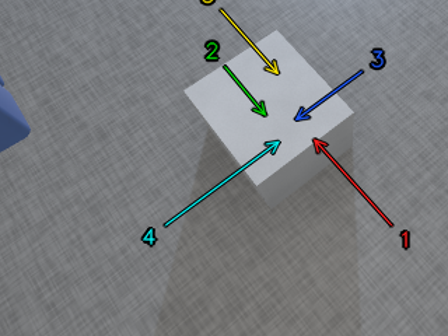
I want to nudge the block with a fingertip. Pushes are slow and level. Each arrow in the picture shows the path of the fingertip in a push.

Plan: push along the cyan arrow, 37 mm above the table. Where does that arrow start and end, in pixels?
From (165, 225) to (278, 141)

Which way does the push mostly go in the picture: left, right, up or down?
right

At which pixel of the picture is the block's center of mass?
(273, 120)

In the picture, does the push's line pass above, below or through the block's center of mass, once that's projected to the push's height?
Below it

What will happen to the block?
It slides, and turns counterclockwise by about 20° (seen from above).
